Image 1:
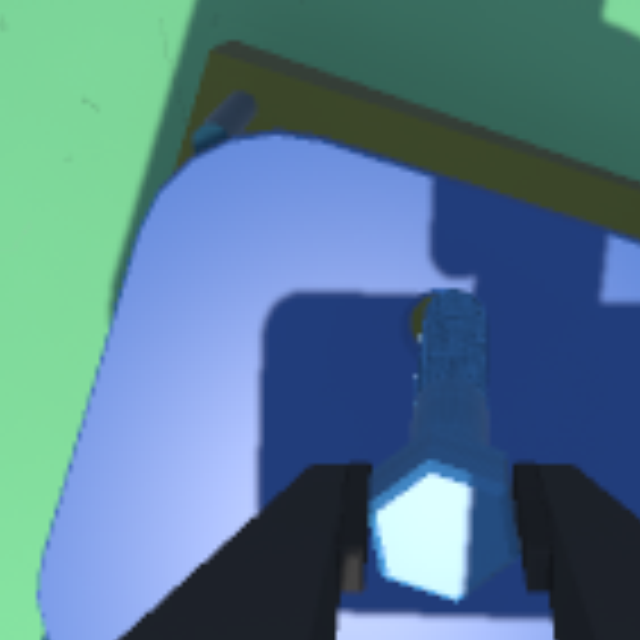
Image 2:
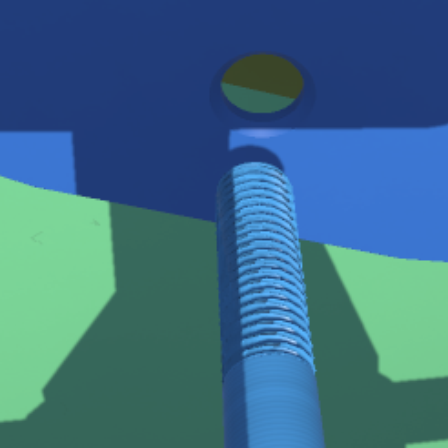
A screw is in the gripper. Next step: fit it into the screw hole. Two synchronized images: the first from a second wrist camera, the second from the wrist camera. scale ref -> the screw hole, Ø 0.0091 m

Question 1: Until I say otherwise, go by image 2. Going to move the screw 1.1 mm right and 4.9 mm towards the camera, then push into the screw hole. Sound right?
Not yet. Swing the screw's back end 2° left and 3° away from the camera, pivoting on its tip. Then make that move, and push it straight in.
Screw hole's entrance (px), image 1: [443, 328]
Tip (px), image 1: [455, 317]
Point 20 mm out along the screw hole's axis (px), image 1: [446, 383]
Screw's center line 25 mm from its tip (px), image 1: [450, 404]
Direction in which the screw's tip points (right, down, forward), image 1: [0.04, -0.28, 0.96]
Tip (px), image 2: [253, 191]
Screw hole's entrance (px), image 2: [262, 95]
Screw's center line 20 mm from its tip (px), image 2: [265, 331]
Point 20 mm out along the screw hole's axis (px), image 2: [265, 222]
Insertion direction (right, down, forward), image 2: [-0.06, -0.58, 0.81]
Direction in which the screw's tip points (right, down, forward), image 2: [-0.11, -0.54, 0.84]
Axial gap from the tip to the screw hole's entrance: 9.9 mm
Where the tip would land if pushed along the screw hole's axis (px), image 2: [253, 131]
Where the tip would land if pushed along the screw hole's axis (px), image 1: [453, 293]
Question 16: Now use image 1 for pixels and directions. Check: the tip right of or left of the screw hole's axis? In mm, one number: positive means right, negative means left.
1.6
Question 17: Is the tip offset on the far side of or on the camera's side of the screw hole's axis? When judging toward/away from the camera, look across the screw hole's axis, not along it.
Camera's side
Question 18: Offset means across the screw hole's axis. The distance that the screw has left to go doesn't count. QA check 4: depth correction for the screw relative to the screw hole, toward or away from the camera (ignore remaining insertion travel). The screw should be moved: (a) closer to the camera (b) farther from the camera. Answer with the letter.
b
